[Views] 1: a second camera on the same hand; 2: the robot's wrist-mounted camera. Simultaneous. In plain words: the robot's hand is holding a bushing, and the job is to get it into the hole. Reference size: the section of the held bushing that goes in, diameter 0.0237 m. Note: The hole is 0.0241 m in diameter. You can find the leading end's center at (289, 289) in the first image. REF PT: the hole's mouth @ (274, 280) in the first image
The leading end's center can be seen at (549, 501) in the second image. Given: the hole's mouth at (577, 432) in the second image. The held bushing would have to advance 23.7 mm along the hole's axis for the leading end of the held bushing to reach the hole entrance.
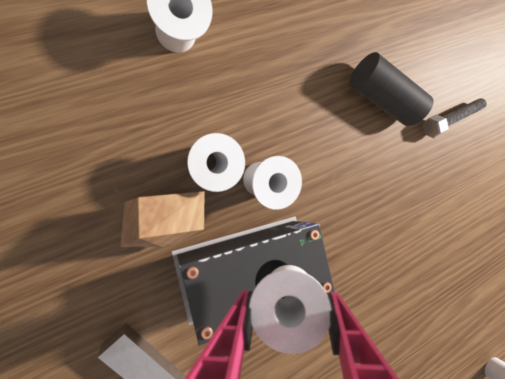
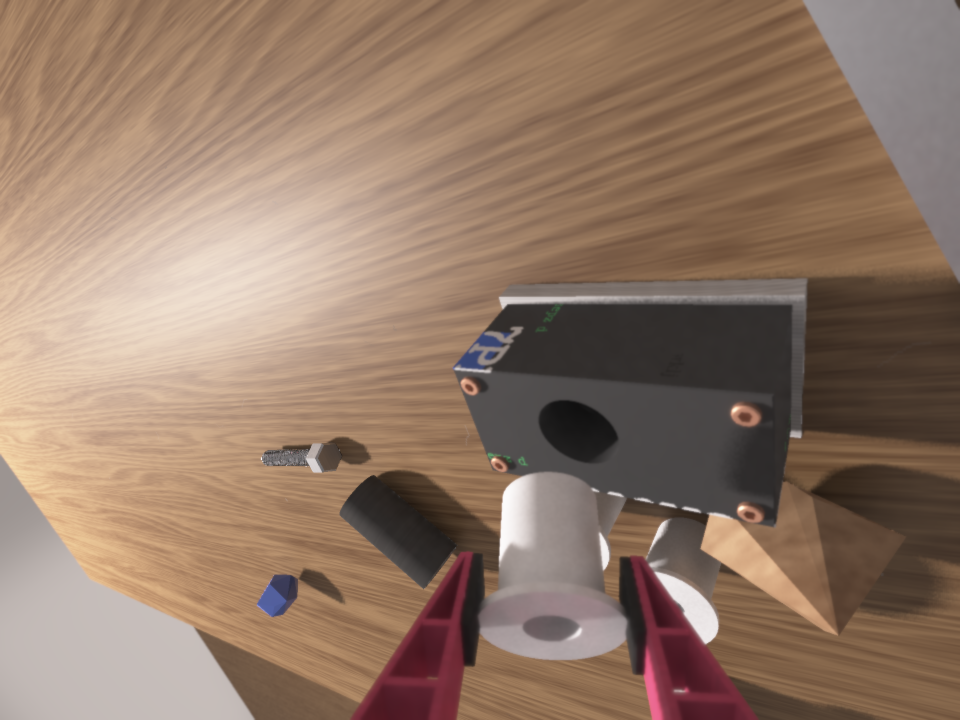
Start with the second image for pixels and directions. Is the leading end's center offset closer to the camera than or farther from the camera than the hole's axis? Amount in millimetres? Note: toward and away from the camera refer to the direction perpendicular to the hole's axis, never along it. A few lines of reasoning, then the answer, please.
The second image: leading end at (549, 501), hole at (577, 432)
The first image: leading end at (289, 289), hole at (274, 280)
Let g be the gap along the axis, d the offset away from the second image's camera, and s the offset to the right in the second image
s ≈ 1.9 mm
In the second image it looks 18.9 mm out along the axis: 0.76 g + 0.65 d - 0.01 s = 18.9
In the first image it looks -0.6 mm across the axis (down is positive): -0.95 d + 0.32 s = -0.6
Solving: g = 23.8 mm, d = 1.3 mm
Answer: Farther, 1.3 mm
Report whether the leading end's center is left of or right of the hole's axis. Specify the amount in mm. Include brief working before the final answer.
Leading end at (549, 501), hole at (577, 432)
Gap along the axis ≈ 23.7 mm
Pushed straight in, it lands at (582, 438)
Its miss has a component of 6.8 px right
Scale that way ≈ 3.6 px/mm
Offset = 6.8 / 3.6 = 1.9 mm
Answer: Right, 1.9 mm
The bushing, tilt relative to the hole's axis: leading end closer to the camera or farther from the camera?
Farther
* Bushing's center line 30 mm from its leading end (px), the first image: (289, 309)
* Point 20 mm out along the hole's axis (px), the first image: (288, 290)
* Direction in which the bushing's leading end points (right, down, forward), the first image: [0.12, 0.07, 0.99]
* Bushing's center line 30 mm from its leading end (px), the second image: (551, 619)
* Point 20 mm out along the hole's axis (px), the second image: (549, 484)
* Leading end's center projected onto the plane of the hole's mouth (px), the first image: (272, 277)
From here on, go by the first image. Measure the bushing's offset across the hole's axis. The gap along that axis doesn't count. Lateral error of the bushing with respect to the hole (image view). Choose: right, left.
Left
